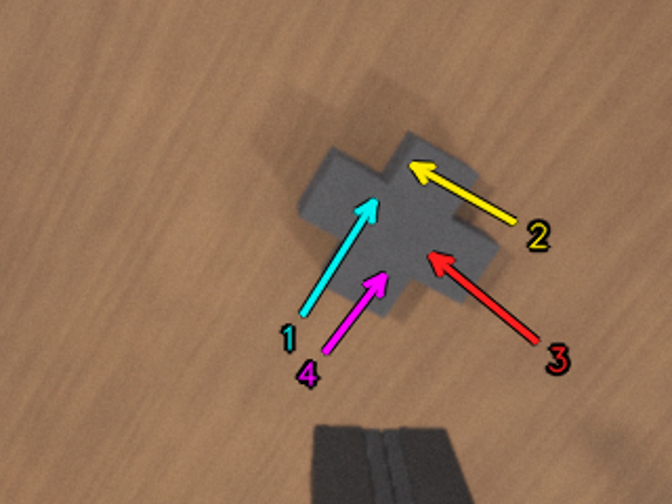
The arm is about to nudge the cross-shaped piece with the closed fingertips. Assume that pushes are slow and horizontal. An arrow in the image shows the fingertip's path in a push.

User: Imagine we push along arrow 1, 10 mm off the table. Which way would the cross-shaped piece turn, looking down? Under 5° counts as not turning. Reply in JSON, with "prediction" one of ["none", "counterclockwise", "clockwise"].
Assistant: {"prediction": "clockwise"}

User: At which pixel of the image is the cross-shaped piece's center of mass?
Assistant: [396, 224]

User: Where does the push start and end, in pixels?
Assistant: From [303, 313] to [373, 202]
